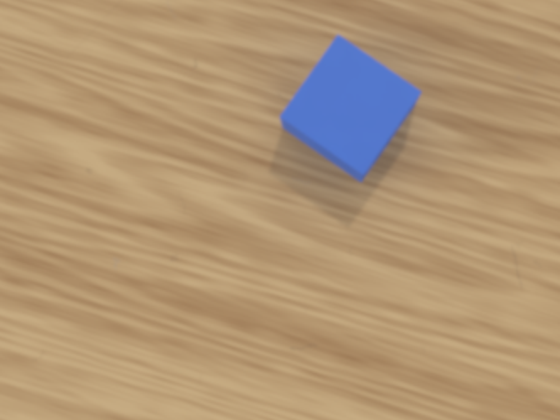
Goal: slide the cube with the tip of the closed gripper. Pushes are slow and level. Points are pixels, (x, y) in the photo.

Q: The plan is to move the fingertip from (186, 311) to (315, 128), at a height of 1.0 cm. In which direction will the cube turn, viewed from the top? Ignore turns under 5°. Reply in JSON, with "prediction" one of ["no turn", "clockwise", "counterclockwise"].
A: {"prediction": "clockwise"}
